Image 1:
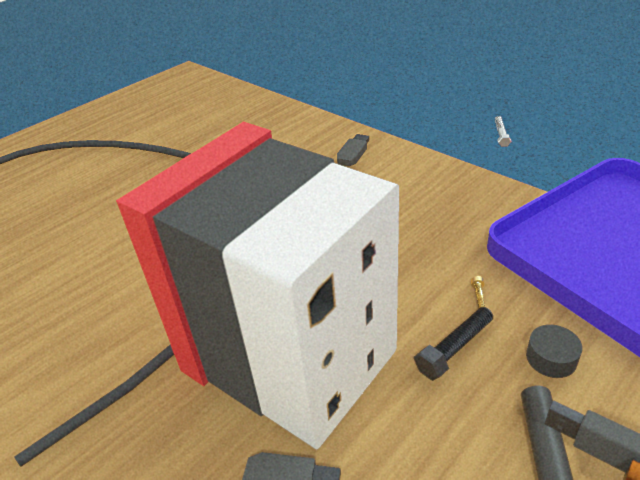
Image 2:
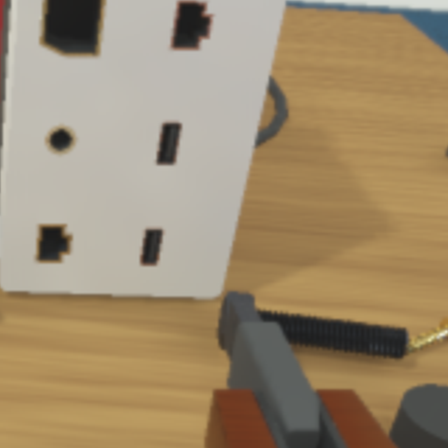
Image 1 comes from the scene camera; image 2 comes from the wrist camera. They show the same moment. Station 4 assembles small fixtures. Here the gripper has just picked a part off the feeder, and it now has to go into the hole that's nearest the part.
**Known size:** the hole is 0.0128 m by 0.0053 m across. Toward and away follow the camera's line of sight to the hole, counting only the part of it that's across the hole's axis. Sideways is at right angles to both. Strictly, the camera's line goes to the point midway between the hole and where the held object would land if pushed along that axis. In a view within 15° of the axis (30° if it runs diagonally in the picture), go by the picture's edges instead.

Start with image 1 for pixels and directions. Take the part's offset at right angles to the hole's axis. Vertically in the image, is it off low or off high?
Low
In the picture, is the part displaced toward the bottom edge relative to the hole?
Yes
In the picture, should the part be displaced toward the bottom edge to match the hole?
No
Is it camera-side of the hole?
No.
